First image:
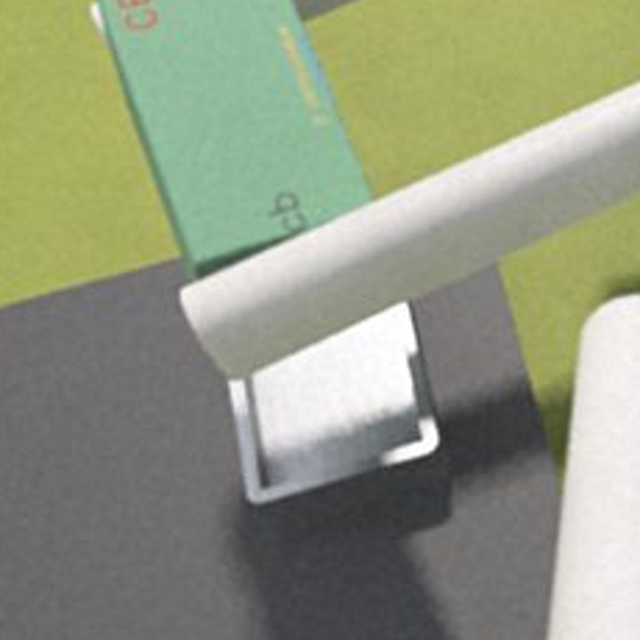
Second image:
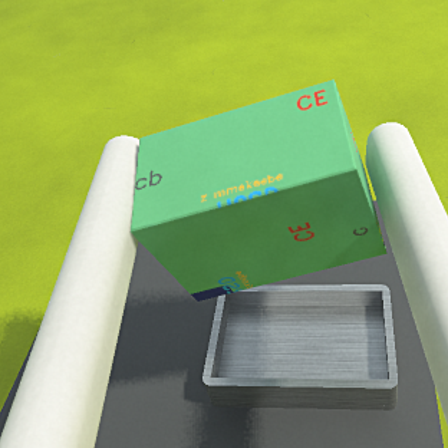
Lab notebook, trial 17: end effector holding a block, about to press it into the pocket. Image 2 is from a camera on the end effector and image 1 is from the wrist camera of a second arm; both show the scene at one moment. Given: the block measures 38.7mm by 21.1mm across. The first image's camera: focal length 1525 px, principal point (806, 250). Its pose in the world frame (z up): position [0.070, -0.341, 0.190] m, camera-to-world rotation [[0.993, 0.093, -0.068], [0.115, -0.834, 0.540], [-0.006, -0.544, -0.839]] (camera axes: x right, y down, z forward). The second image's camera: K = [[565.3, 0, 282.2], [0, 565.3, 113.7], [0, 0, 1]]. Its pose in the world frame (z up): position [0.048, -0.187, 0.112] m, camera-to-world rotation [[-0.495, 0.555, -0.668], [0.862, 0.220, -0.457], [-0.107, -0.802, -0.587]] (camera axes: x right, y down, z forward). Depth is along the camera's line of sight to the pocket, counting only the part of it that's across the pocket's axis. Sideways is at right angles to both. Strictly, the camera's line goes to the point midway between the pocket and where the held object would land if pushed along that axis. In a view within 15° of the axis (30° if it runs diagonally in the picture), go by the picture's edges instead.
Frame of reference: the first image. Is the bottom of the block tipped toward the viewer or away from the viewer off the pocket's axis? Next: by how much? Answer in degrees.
13.2 degrees away

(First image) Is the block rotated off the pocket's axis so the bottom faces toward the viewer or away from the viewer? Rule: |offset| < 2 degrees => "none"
away

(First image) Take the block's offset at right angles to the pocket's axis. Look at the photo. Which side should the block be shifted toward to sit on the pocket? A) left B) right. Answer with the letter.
A

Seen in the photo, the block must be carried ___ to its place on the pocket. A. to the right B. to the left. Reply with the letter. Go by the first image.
B

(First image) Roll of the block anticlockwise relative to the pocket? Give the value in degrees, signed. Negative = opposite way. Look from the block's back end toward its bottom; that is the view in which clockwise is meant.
+8.2
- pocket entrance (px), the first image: (320, 348)
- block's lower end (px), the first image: (253, 205)
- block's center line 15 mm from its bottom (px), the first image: (243, 150)
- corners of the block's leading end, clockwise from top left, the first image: (127, 107), (284, 67), (380, 304), (218, 357)
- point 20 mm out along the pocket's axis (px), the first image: (281, 280)
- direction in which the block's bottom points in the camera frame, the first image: [-0.24, 0.43, 0.87]
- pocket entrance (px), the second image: (300, 331)
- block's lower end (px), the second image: (284, 232)
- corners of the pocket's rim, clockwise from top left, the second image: (226, 291), (382, 290), (389, 380), (210, 377)
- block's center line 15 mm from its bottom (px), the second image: (261, 192)
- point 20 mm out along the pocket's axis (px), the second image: (293, 281)
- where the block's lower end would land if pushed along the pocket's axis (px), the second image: (300, 337)
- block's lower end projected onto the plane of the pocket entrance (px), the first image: (329, 345)
